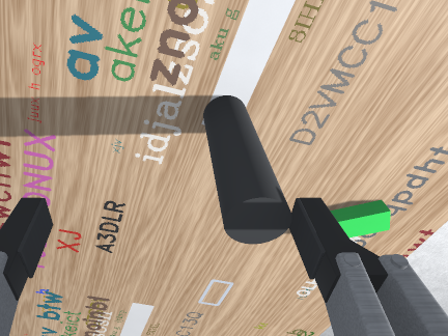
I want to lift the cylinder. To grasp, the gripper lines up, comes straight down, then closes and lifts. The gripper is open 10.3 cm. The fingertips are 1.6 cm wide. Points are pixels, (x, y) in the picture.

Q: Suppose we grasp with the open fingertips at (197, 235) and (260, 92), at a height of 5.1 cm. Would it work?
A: Yes.
